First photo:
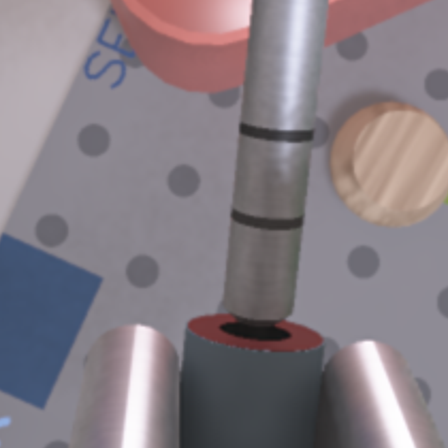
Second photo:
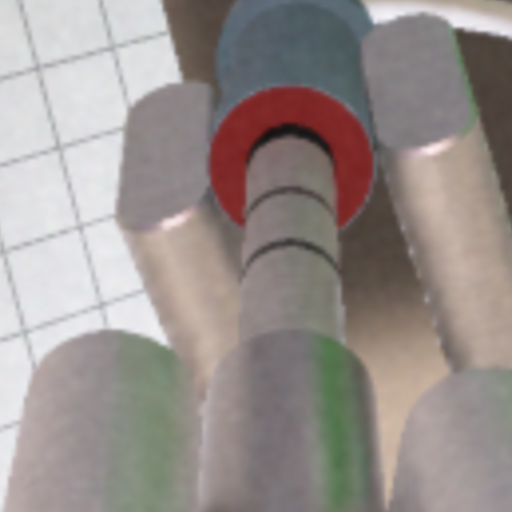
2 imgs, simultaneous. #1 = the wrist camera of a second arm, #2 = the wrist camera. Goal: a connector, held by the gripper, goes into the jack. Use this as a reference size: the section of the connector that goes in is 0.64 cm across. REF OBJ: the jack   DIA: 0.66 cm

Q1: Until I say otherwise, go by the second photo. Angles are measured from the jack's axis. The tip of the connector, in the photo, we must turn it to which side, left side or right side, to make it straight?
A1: right

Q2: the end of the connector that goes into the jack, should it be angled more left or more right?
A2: right

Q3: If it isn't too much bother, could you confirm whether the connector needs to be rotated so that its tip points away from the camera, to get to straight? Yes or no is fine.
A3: Yes
